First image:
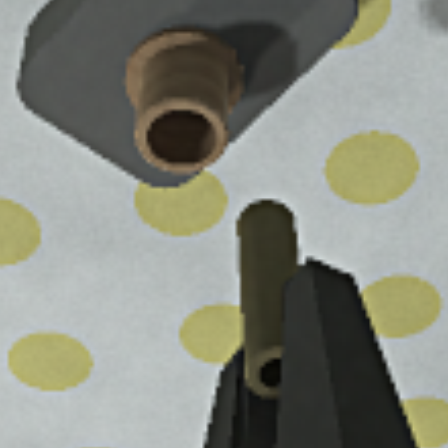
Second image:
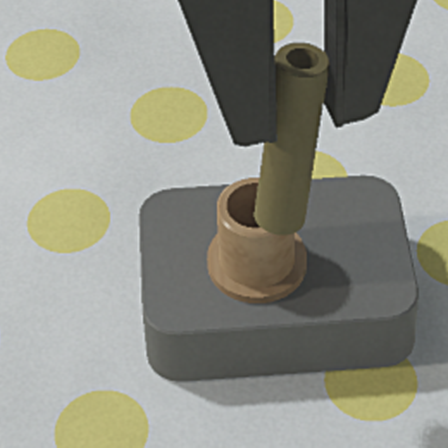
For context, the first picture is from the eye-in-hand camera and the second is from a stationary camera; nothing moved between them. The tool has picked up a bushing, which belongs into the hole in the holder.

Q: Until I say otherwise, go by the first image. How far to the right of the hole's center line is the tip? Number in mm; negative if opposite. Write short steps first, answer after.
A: Tip at [266, 224], hole at [182, 138]
Gap along the axis ≈ 11.3 mm
Pushed straight in, it lands at [264, 171]
Its miss has a component of 82.3 px to the right
Scale that way ≈ 7.31 px/mm
Offset = 82.3 / 7.31 = 11.3 mm
Final answer: 11.3

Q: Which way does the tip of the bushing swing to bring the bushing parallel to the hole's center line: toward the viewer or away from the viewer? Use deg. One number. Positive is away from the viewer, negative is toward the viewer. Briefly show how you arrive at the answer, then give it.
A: If it were straight, the bushing would be seen about 41° from end-on
It's seen about 33° from end-on
Its tail end leans 41 - 33 = 8° toward the viewer, so its tip points away from the viewer
Final answer: -8

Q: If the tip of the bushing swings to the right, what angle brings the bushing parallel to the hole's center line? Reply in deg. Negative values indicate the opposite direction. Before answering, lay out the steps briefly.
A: Tip at [266, 224]
30 mm back along its center line: [278, 367]
If it were straight, that would be at [271, 392]
The difference has a component of 5.8 px to the right
At about 8.65 px/mm, that's 5.8 / 8.65 = 0.7 mm
Its tail end leans asin(0.7 / 30) = 1° that way, so its tip points to the left
Final answer: 1

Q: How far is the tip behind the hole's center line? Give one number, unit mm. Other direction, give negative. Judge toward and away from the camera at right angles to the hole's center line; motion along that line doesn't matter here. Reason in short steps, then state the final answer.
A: The first image: tip at [266, 224], hole at [182, 138]
The second image: tip at [279, 216], hole at [255, 205]
Let g be the gap along the axis, d the offset away from the first image's camera, and s the offset to the right in the first image
s ≈ 11.3 mm
In the first image it looks 11.0 mm out along the axis: 0.6 g + 0.8 d - 0.04 s = 11.0
In the second image it looks -1.8 mm out along the axis: 0.65 g - 0.52 d - 0.55 s = -1.8
Solving: g = 11.4 mm, d = 5.8 mm
Final answer: 5.8
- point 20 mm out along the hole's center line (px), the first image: [178, 235]
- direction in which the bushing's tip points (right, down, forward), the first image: [-0.06, -0.53, 0.84]
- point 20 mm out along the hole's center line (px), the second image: [253, 119]
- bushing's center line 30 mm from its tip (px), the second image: [301, 65]
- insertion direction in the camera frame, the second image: [0.03, 0.77, 0.63]
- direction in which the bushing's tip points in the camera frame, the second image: [-0.08, 0.82, 0.57]
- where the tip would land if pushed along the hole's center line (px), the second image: [280, 263]

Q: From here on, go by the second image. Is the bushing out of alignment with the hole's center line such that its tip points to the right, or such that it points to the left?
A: left

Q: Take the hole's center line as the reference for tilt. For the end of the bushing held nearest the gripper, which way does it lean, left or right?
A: right

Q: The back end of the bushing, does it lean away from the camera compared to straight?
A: Yes

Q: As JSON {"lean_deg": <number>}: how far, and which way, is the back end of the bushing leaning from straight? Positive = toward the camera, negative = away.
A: {"lean_deg": -4}
